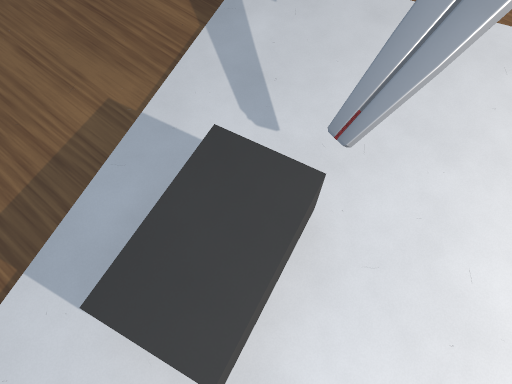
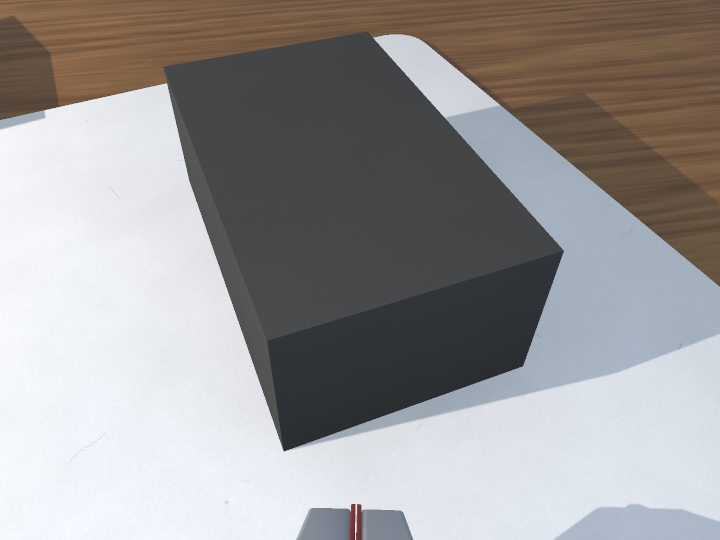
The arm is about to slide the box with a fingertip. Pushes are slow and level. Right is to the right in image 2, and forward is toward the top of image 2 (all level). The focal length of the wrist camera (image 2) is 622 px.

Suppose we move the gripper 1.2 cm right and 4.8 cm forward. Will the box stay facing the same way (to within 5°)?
No

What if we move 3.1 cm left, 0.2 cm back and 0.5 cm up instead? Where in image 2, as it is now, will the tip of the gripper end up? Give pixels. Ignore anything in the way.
(145, 529)
